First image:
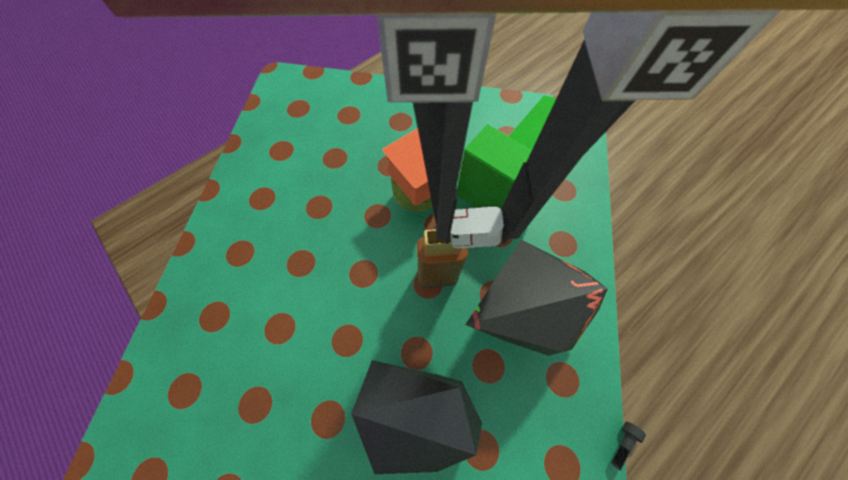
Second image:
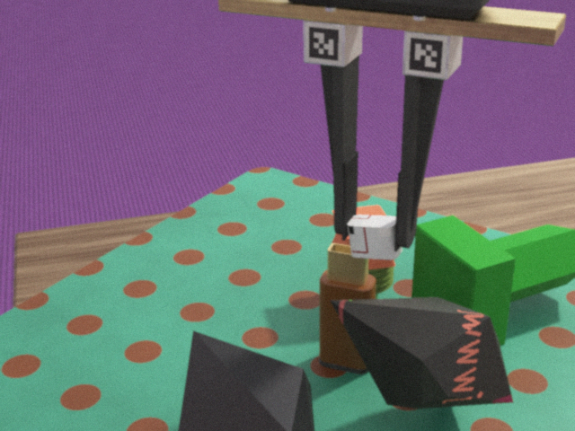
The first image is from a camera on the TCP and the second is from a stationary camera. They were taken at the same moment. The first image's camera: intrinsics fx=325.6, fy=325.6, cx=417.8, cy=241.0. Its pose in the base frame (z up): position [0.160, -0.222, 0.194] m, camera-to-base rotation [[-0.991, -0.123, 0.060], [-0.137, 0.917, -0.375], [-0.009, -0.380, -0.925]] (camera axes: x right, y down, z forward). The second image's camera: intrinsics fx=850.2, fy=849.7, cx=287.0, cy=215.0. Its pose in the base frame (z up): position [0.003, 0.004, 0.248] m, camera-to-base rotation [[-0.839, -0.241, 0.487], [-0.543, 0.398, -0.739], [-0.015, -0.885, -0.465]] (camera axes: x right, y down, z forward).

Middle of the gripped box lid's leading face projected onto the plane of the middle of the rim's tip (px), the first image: (474,237)

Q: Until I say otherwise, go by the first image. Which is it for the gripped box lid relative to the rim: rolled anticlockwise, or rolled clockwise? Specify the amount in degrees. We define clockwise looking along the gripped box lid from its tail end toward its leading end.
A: 4.5° clockwise

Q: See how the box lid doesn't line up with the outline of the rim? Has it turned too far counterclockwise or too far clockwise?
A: clockwise
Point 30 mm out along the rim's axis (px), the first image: (449,202)
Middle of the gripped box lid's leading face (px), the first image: (475,235)

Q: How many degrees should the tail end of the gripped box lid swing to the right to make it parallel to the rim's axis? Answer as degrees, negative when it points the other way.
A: 8.5

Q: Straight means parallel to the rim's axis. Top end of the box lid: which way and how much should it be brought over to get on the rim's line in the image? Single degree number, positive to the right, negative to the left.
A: 8.5°
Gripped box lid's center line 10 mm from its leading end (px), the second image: (374,232)
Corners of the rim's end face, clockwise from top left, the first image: (424,230), (462,227), (464,242), (425,245)
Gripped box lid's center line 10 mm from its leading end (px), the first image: (475,226)
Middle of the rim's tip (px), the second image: (348,249)

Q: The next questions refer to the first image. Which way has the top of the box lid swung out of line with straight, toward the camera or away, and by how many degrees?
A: Toward the camera, 2.9°
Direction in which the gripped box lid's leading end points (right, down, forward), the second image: [0.16, 0.90, 0.40]
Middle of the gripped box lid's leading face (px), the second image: (376,253)
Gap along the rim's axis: 1.8 mm
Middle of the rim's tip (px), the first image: (444,236)
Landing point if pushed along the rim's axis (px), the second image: (376,256)

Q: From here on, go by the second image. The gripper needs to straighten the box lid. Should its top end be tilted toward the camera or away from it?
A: toward

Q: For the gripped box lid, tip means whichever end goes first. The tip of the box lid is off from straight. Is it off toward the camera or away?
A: toward
